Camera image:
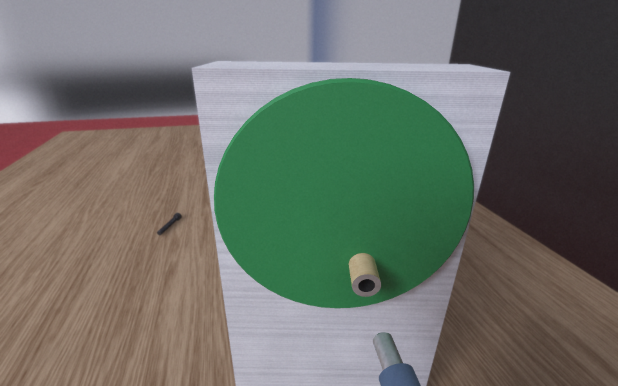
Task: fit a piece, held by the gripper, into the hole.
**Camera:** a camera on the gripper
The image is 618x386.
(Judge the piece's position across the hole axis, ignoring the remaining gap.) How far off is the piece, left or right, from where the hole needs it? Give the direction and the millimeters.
1.1 mm right
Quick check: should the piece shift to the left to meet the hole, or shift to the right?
It should shift to the left.
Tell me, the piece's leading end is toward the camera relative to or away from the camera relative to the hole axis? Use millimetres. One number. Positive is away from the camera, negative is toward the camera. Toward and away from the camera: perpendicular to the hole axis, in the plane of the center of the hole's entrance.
-3.9
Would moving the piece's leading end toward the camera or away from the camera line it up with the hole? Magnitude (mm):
3.9 mm away
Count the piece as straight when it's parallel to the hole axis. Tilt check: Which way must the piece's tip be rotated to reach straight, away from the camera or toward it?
The tip must be rotated 4.1° away from the camera.
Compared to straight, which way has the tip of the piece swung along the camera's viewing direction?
Toward the camera
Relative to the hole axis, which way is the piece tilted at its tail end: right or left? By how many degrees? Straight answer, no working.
7.9° right
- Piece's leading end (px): [381, 336]
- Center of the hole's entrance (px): [366, 285]
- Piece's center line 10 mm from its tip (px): [394, 371]
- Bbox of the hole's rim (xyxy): [358, 279, 375, 292]
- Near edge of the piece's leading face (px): [380, 332]
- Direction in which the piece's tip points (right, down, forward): [-0.14, -0.47, 0.87]
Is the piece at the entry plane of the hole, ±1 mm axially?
No
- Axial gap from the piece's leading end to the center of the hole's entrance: 24.8 mm
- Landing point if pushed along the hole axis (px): [367, 276]
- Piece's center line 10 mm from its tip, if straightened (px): [388, 370]
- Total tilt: 8.9°
